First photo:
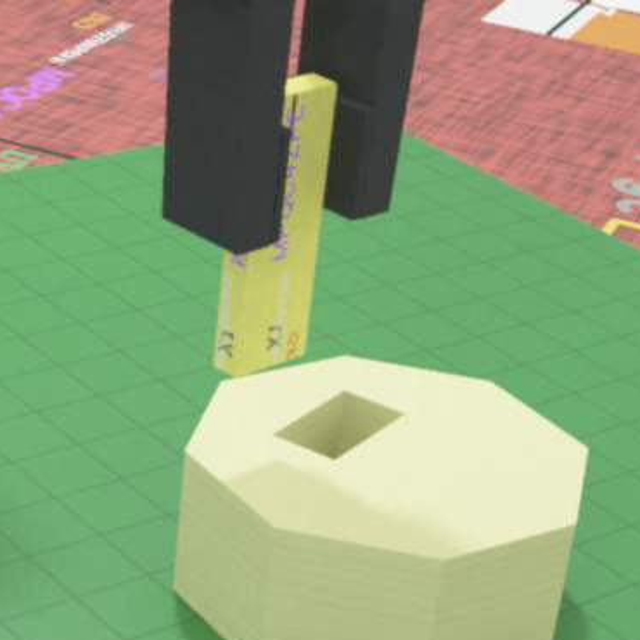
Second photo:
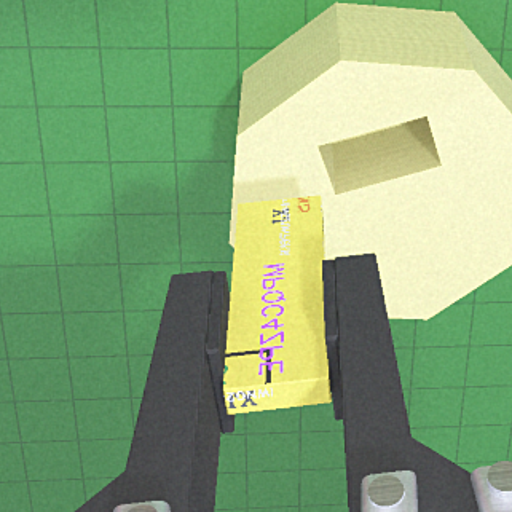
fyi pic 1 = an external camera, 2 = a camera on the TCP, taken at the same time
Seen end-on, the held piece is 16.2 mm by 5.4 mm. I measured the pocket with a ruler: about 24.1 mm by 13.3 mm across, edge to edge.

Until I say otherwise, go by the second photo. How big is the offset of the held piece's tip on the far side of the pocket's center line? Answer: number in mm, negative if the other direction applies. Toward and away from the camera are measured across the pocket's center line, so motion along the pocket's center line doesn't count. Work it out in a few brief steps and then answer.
The second photo: tip at [281, 209], pocket at [380, 156]
The first photo: tip at [259, 361], pocket at [339, 424]
Let g be the gap along the axis, d the offset away from the second photo's camera, and s the offset to the right in the second photo
s ≈ -21.0 mm
In the second photo it looks 7.7 mm out along the axis: 0.56 g + 0.83 d + 0.07 s = 7.7
In the first photo it looks 8.8 mm out along the axis: 0.89 g - 0.31 d + 0.34 s = 8.8
Solving: g = 17.6 mm, d = -0.8 mm
Final answer: -0.8
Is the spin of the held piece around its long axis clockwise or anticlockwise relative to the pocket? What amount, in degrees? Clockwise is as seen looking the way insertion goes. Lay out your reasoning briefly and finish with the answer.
Across its tip, its midline runs from [239, 214] to [322, 205]
Matched to the pocket, that would run from [241, 220] to [320, 198]
So it's rolled about 12° clockwise
Final answer: Clockwise, 12°
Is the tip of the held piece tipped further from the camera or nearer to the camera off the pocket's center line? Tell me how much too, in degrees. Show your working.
If it were straight, the held piece would be seen about 36° from end-on
It's seen about 36° from end-on
Its rear end leans 36 - 36 = 0°
Final answer: 0°
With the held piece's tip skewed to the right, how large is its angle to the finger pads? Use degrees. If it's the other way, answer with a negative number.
0
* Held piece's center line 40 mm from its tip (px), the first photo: [283, 134]
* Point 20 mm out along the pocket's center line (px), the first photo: [353, 322]
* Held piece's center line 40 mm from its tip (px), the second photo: [278, 359]
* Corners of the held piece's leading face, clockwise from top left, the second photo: [238, 202], [320, 194], [323, 216], [241, 225]
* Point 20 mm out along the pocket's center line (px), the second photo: [388, 212]
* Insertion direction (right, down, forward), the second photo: [-0.09, -0.45, 0.89]
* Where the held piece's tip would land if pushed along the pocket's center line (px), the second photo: [282, 159]
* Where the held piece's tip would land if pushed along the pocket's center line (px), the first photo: [249, 452]
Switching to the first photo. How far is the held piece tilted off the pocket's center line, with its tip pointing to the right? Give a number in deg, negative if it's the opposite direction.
0
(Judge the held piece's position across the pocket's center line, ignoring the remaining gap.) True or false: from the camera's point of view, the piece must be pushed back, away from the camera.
True
